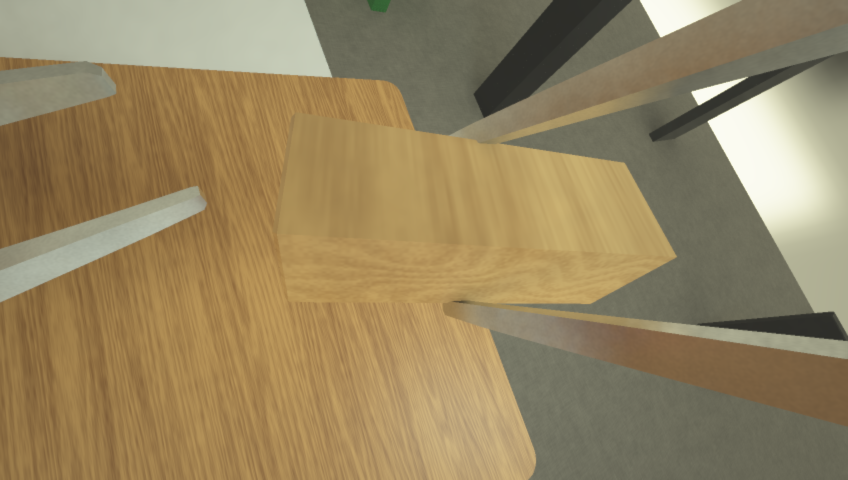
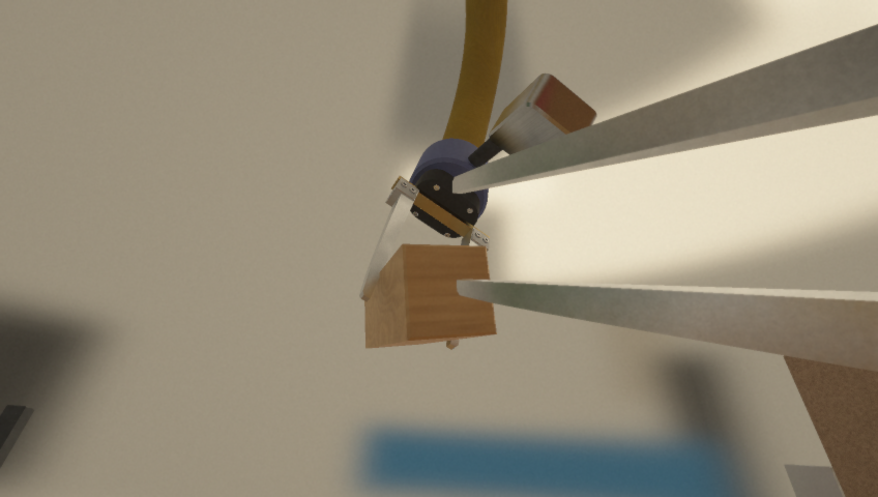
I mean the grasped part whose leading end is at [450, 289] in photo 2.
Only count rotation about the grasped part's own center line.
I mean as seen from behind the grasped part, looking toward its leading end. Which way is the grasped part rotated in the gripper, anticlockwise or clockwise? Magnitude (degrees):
Clockwise, 30°
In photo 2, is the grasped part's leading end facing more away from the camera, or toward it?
Toward
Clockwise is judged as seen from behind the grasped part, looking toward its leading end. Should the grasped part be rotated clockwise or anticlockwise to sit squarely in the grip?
Anticlockwise
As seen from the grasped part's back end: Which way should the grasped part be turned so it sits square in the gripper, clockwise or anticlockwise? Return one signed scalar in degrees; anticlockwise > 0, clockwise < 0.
+30
